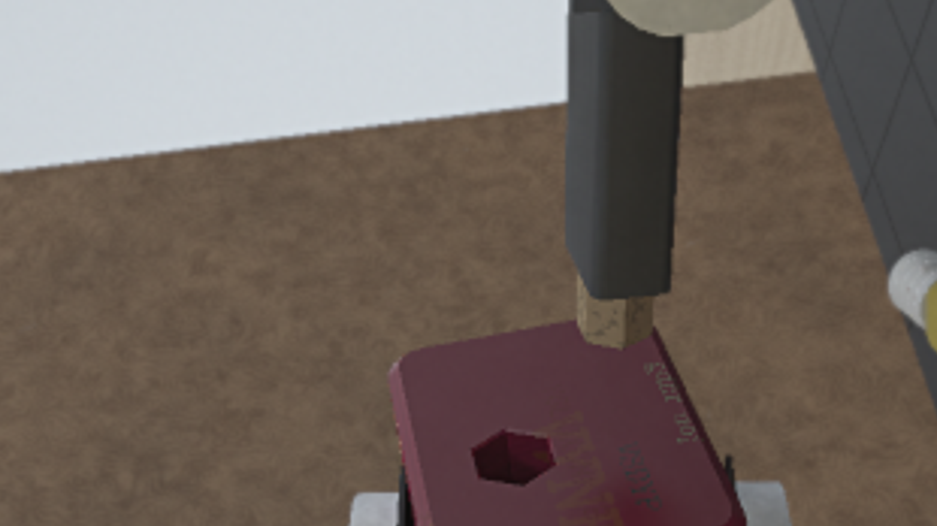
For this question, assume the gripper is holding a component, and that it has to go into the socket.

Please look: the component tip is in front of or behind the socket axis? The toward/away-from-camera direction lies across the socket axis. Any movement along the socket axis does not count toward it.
behind
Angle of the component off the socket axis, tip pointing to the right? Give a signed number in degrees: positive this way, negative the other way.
-5
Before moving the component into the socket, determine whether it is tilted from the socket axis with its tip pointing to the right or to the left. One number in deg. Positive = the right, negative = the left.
-5
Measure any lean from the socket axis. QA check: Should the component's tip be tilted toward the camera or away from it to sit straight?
The tip should be tilted 5° away from the camera.
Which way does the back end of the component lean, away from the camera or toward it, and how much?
Away from the camera, 5 degrees.
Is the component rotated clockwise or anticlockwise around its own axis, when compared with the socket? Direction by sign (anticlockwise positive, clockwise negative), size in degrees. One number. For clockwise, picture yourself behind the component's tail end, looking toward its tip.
0
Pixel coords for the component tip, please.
[613, 330]
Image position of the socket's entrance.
[514, 456]
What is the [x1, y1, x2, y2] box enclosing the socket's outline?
[474, 430, 554, 483]
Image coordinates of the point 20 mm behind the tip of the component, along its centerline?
[621, 88]
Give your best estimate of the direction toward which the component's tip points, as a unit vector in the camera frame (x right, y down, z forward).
[0.03, 0.85, 0.53]
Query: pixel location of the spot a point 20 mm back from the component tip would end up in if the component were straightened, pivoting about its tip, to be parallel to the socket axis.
[600, 100]
